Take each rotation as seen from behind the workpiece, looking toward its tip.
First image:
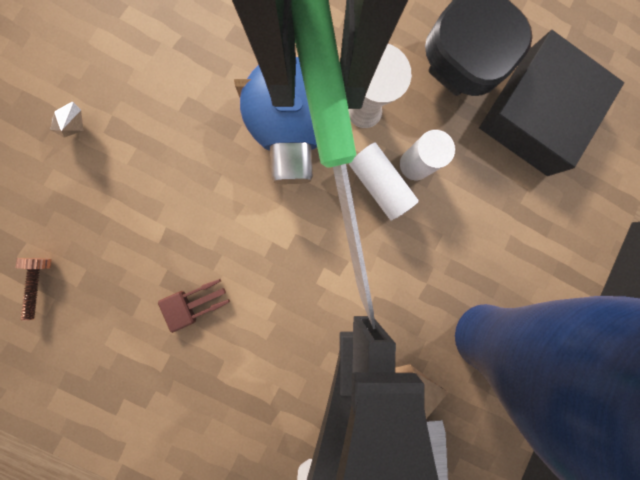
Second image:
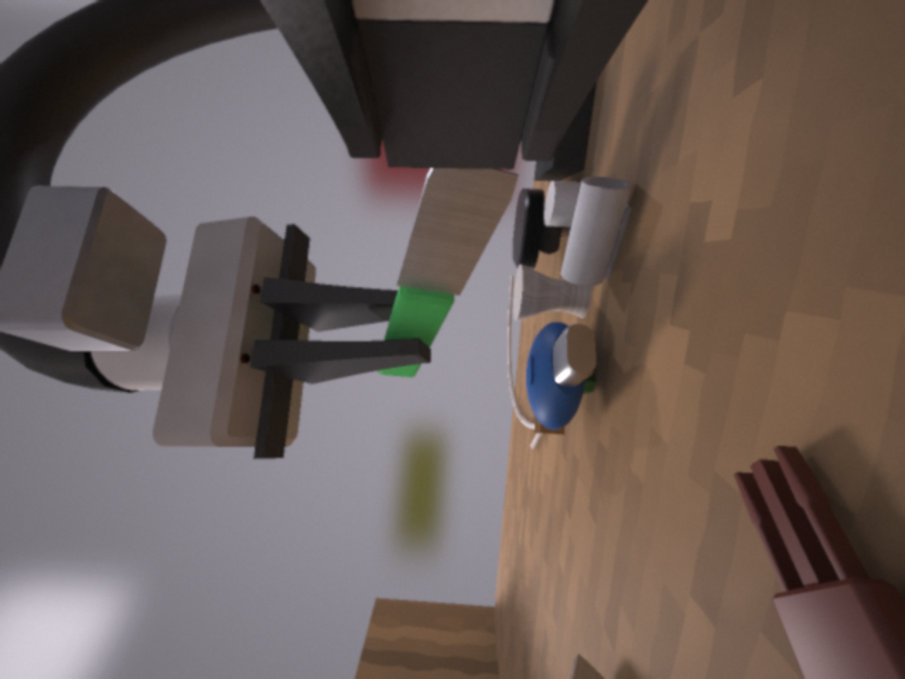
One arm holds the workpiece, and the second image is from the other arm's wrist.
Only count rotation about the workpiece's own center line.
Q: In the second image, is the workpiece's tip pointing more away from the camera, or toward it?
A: toward
